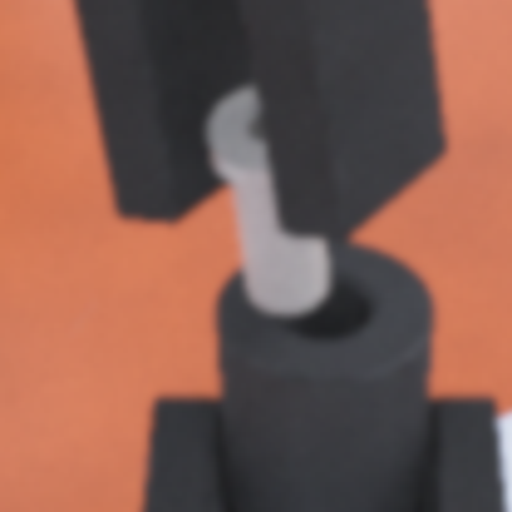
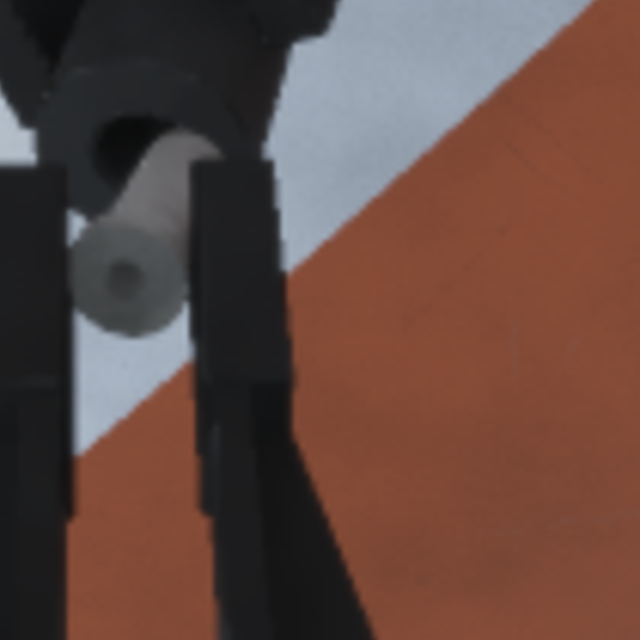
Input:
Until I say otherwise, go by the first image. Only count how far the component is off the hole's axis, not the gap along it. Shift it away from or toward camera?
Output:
Toward
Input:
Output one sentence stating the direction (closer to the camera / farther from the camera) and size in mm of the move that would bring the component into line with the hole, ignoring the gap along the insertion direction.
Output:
Move it 2.0 mm closer to the camera.
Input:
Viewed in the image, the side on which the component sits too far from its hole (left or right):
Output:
Left
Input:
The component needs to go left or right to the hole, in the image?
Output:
Right
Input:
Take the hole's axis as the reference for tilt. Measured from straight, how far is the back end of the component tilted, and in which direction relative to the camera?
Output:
12°, toward the camera
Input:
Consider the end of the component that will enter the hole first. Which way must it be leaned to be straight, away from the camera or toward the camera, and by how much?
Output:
Toward the camera, 12°
